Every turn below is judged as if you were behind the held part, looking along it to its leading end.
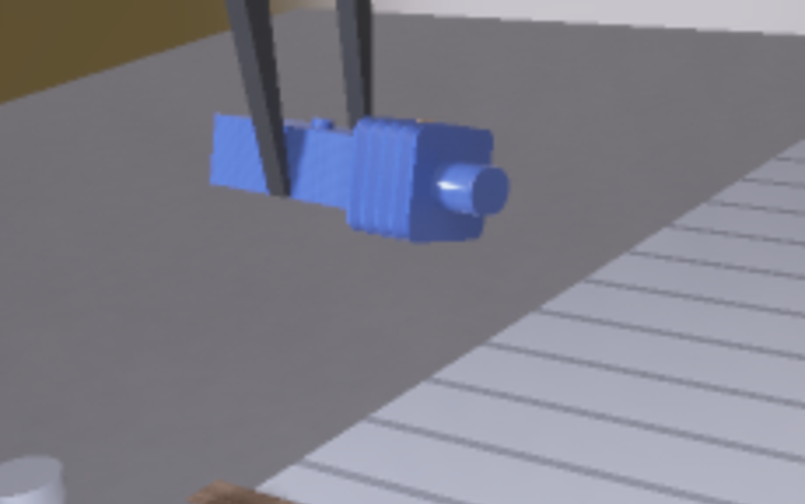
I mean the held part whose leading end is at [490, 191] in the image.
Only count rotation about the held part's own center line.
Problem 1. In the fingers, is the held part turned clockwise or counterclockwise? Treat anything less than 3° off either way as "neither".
counterclockwise
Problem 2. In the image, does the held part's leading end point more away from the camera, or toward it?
toward
